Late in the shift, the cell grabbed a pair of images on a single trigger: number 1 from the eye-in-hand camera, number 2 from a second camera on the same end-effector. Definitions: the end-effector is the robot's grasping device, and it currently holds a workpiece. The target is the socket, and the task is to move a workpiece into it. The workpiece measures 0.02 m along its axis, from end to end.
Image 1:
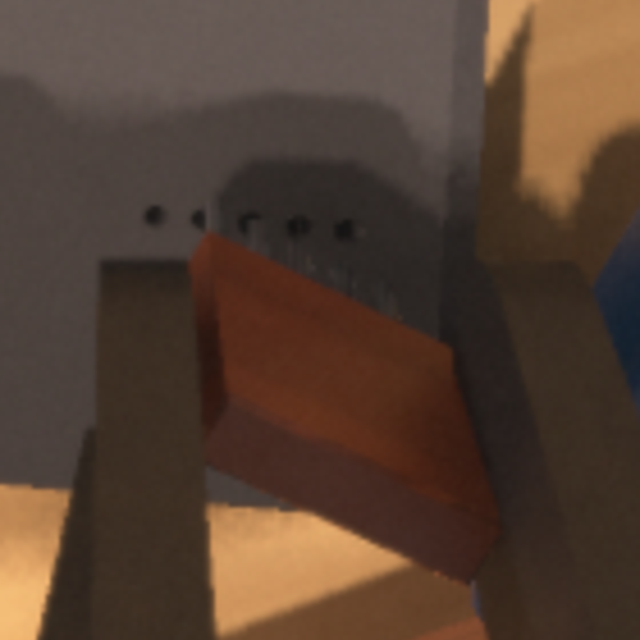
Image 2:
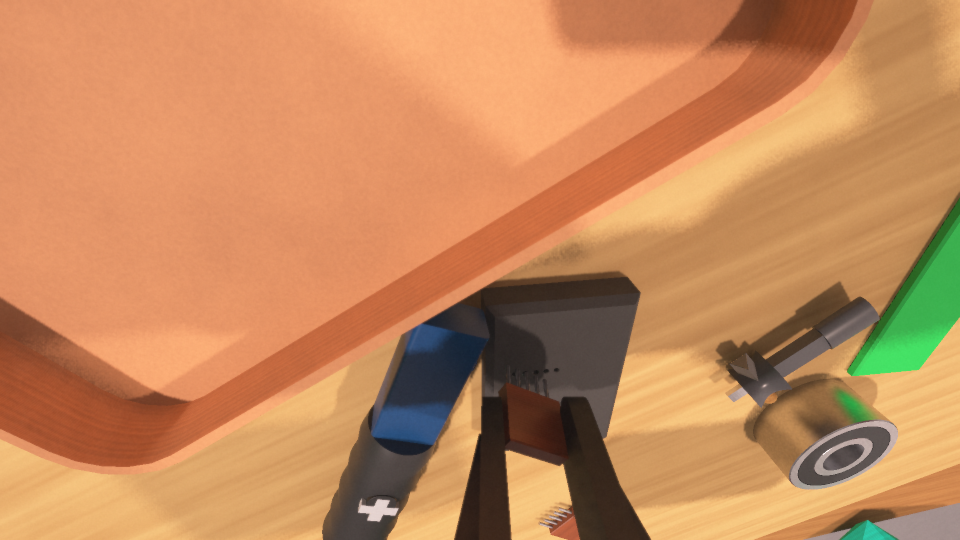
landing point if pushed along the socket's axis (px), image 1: (298, 240)
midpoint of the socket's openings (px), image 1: (251, 224)
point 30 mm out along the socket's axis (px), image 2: (578, 495)
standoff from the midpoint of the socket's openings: 1 mm
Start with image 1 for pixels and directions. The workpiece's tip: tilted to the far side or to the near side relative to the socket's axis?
far side
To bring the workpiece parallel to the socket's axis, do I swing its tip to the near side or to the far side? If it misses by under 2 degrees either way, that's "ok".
near side
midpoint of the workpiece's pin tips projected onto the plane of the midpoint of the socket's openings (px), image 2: (525, 371)
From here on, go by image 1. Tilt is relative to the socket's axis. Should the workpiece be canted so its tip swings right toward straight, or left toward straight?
Right
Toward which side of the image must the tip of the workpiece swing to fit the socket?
Right
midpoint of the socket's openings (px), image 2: (535, 372)
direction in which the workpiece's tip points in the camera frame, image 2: [0.00, -0.57, 0.82]
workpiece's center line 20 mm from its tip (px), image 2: (535, 452)
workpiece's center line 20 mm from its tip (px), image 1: (348, 491)
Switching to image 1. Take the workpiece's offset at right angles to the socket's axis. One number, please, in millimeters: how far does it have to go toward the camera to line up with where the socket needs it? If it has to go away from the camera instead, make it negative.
+1 mm
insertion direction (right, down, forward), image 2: [-0.14, -0.51, 0.85]
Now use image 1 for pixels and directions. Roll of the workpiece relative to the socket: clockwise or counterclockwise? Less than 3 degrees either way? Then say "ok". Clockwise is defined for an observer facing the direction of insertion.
clockwise
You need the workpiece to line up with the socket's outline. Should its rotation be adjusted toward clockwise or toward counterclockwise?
It should be adjusted toward counterclockwise.
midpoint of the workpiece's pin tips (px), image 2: (526, 373)
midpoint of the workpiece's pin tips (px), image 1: (297, 247)
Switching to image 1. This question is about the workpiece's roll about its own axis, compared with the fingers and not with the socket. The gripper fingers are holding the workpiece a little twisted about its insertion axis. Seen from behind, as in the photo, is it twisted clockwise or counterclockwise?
Clockwise
